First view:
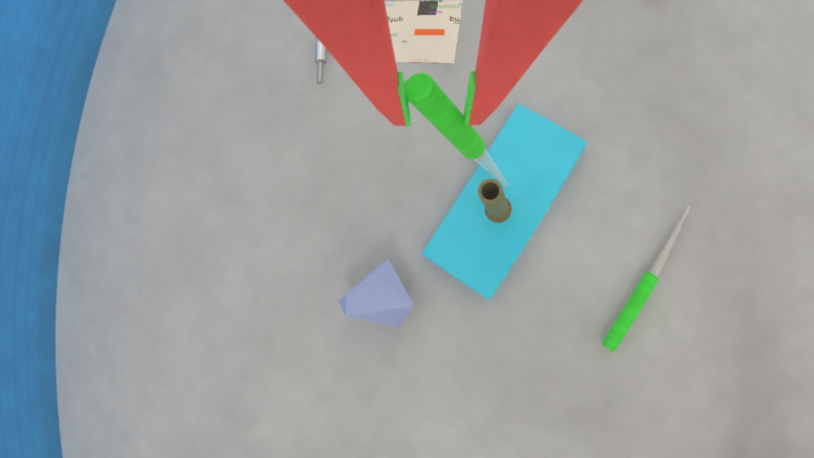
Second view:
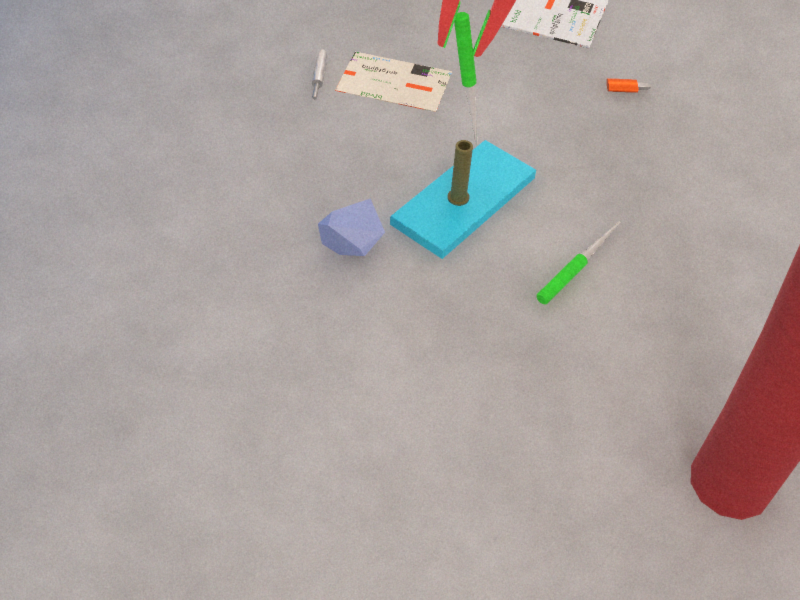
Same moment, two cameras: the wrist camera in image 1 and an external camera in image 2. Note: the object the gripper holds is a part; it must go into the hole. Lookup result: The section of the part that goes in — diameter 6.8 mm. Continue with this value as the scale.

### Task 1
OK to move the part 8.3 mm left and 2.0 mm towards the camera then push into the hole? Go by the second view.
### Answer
Not yet. Swing the part's back end 11 deg right and 5 deg towards the camera, pivoting on its bottom. Then make that move, and slide it straight in.
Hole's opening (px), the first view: (490, 190)
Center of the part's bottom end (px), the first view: (507, 185)
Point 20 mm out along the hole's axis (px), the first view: (485, 181)
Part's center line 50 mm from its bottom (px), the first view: (472, 146)
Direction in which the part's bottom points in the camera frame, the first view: [0.45, 0.22, 0.87]
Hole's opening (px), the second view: (464, 145)
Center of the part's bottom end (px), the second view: (476, 143)
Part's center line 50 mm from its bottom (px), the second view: (469, 82)
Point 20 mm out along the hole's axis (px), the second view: (466, 123)
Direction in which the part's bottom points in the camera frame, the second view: [0.15, 0.70, 0.70]
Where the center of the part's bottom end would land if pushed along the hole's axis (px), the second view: (476, 145)
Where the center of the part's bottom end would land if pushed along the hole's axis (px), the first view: (507, 186)
